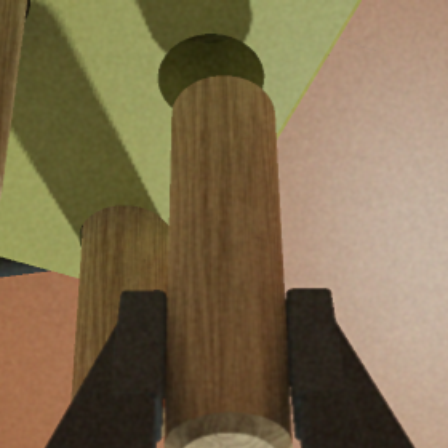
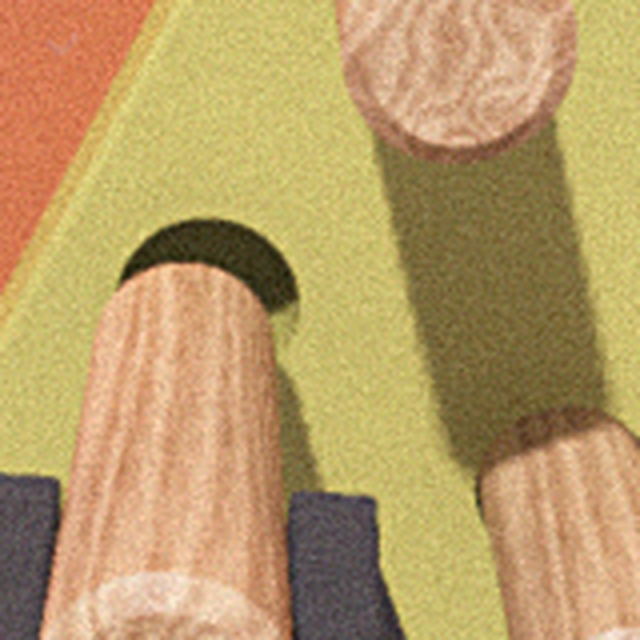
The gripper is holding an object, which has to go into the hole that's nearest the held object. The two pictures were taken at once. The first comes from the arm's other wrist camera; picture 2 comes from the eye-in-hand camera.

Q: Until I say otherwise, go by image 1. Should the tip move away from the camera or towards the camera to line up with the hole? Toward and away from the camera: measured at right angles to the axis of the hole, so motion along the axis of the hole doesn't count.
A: Away

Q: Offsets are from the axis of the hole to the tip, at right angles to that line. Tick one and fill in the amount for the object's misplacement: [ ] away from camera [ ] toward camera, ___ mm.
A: Toward camera, 0.6 mm

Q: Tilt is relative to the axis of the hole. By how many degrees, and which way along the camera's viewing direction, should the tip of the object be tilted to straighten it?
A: 2° away from the camera

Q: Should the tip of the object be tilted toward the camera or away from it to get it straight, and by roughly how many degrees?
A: Away from the camera, 2°

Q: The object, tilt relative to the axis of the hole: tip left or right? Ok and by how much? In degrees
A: 1 degree right
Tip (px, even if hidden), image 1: (223,109)
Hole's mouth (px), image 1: (211,79)
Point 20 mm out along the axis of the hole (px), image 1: (213,153)
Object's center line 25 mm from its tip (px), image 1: (224,213)
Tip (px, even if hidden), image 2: (184,343)
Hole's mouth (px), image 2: (207,305)
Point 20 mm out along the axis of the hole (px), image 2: (201,380)
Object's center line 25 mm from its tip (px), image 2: (179,438)
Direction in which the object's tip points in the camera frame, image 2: [-0.01, -0.39, 0.92]
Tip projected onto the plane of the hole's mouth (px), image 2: (188,310)
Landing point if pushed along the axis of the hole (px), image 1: (222,76)
